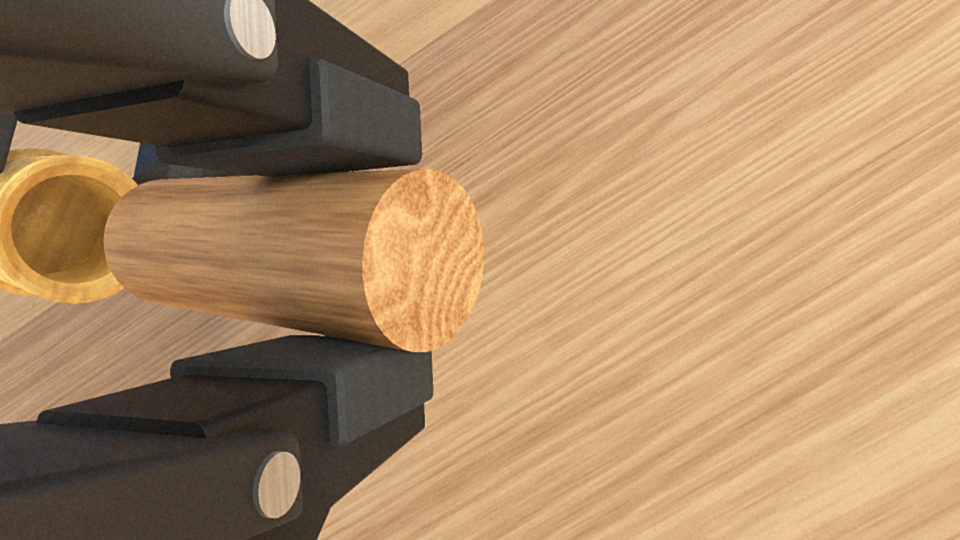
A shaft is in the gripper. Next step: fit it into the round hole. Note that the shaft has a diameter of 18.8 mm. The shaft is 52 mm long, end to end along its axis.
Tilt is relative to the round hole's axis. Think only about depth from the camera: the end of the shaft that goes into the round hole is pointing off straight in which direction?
Toward the camera
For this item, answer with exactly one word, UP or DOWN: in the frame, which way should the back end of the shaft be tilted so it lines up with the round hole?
DOWN
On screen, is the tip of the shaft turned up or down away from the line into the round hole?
down
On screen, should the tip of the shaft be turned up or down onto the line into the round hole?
up
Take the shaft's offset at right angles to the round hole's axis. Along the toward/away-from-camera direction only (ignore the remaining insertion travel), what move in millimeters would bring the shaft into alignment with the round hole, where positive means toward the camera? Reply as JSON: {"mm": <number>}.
{"mm": 4.0}
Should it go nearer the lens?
Yes
